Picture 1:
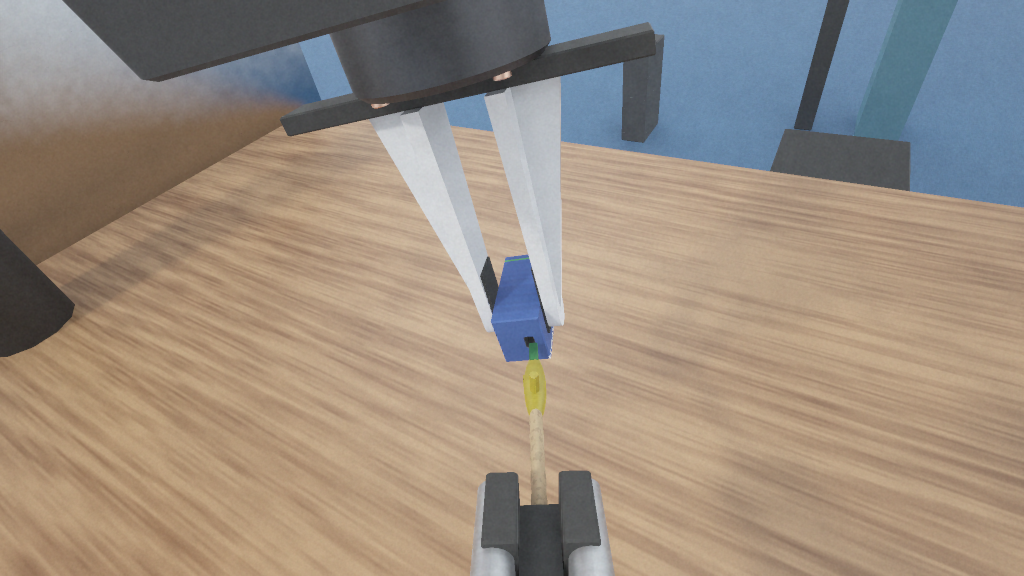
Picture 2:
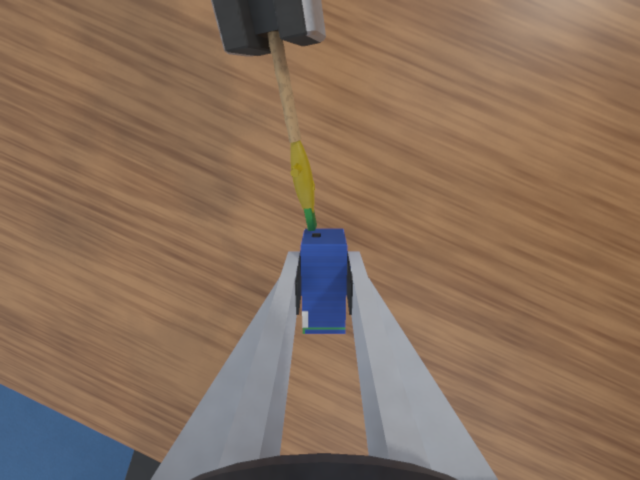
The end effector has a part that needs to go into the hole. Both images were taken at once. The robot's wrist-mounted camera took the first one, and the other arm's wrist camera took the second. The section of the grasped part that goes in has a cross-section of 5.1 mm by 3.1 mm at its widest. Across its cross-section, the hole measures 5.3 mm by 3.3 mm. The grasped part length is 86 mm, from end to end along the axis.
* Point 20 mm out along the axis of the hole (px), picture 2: (315, 185)
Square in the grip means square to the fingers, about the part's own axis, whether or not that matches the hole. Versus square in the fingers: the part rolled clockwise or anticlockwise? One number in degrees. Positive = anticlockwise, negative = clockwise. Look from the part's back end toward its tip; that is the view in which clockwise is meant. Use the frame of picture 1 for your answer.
2
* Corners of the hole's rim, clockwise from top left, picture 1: (523, 337), (532, 336), (536, 346), (527, 347)
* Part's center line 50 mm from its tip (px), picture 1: (537, 459)
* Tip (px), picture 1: (533, 348)
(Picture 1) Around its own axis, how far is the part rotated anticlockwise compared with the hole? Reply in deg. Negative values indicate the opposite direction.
-9
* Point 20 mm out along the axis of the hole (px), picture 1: (523, 386)
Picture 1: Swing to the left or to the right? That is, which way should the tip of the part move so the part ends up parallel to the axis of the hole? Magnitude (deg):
Right, 6°
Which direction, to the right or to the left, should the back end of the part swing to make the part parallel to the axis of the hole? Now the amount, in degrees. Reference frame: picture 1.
Left, 6°
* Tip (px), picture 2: (312, 228)
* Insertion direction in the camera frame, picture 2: [0.00, 0.96, 0.28]
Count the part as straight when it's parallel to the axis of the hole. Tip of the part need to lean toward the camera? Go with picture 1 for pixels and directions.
Yes
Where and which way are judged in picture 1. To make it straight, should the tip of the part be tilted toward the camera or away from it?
The tip should be tilted 12° toward the camera.
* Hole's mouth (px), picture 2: (316, 235)
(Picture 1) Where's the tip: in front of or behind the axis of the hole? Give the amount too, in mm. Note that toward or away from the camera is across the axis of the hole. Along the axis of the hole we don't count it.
In front, 0.1 mm
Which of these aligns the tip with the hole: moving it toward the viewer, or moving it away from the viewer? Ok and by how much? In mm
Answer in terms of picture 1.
Away, 0.1 mm
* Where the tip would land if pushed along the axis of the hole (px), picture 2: (312, 234)
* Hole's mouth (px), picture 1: (530, 342)
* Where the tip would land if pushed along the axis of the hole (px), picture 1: (534, 342)
